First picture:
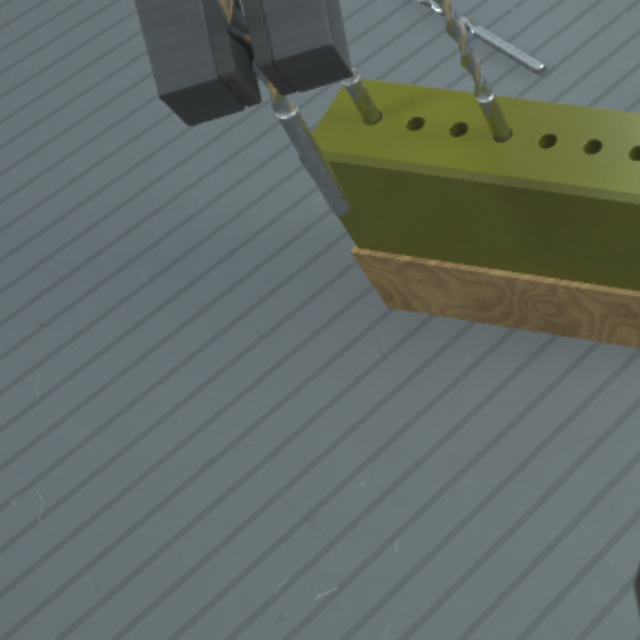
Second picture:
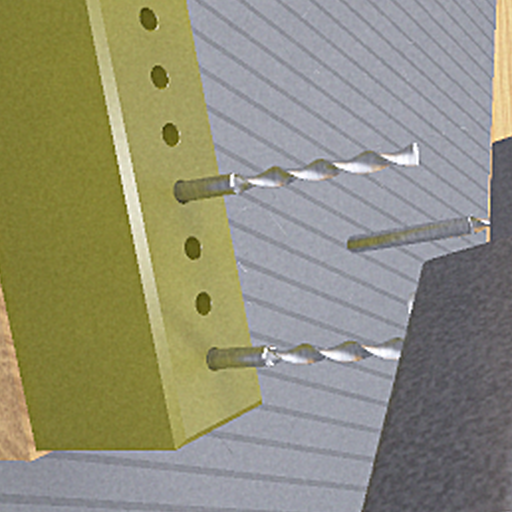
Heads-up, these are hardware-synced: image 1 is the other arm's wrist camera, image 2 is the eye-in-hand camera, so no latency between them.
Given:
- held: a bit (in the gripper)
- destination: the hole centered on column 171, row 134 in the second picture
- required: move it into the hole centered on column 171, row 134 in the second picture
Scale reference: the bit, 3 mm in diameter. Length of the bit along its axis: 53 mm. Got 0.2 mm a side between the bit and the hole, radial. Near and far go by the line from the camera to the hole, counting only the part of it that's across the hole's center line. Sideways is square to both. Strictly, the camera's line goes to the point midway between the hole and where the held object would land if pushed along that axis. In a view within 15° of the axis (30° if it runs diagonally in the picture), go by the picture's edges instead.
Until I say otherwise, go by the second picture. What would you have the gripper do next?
Tilt the bit's rear end 2° down in the image, pivoting on its leading end. Move the bit 21.3 mm up in the image and 26.8 mm closer to the camera. Then push it straight in.
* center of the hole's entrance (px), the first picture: [547, 140]
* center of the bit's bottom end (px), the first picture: [342, 208]
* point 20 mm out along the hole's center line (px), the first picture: [515, 62]
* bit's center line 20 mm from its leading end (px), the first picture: [295, 126]
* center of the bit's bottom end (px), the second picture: [350, 244]
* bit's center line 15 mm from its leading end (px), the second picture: [426, 232]
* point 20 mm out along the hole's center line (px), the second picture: [281, 113]
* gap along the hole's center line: 9.8 mm
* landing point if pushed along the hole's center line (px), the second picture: [303, 250]
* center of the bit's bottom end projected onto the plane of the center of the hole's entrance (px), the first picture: [365, 244]
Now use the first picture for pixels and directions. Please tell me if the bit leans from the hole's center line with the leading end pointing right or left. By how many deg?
2° left
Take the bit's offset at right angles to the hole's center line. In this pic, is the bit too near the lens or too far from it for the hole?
Too near
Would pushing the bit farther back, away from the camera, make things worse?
No
